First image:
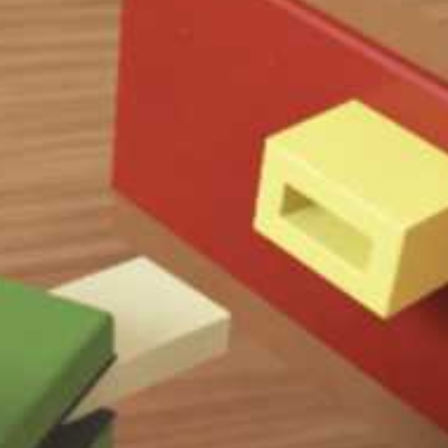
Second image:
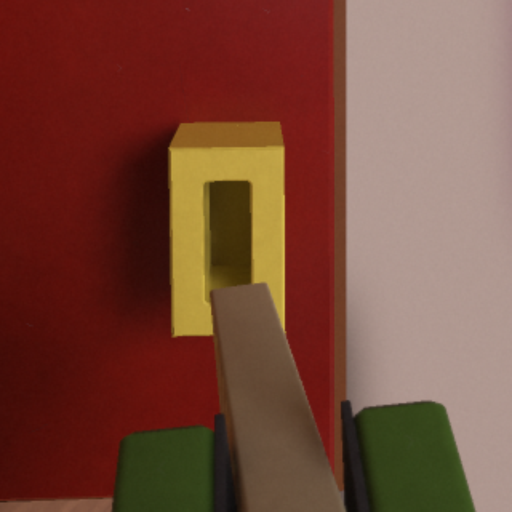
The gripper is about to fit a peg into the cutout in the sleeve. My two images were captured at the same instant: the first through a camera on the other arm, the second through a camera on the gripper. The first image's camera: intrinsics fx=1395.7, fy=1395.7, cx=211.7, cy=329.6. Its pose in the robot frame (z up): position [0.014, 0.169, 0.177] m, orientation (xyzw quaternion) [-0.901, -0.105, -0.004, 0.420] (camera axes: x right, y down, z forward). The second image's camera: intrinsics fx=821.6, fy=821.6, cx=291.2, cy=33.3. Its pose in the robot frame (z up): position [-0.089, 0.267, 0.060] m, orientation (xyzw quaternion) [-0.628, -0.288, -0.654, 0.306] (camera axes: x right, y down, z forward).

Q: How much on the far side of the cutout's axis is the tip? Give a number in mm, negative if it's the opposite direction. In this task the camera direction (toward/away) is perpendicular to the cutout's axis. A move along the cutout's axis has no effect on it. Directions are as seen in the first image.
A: -4.0
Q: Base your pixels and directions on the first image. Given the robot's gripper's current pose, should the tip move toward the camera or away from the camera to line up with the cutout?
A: away
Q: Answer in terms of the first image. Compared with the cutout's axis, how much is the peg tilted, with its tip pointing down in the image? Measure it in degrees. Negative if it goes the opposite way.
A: +4
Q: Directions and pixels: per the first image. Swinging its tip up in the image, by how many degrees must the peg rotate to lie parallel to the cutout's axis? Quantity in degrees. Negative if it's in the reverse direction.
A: +4
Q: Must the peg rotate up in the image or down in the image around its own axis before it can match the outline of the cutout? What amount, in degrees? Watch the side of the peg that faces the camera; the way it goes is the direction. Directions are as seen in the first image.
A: 4° down
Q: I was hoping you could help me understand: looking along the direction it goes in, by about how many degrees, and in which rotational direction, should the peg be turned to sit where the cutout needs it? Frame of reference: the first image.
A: 4° clockwise
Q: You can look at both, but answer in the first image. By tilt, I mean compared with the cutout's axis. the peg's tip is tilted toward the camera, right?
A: no
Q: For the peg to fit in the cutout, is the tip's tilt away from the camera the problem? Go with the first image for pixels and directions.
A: Yes
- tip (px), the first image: (182, 304)
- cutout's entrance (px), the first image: (324, 229)
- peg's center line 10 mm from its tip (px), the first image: (126, 326)
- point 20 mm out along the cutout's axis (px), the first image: (227, 279)
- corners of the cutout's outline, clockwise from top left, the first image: (284, 181), (372, 240), (364, 277), (278, 218)
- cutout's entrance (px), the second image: (227, 242)
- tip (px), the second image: (245, 365)
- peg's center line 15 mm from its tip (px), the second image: (263, 445)
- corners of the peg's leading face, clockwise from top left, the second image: (209, 289), (267, 281), (281, 438), (223, 447)
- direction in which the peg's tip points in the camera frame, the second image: [-0.16, -0.07, 0.98]
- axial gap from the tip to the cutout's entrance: 31.3 mm
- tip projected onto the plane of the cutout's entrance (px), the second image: (248, 261)
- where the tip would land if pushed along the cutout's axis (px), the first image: (340, 222)
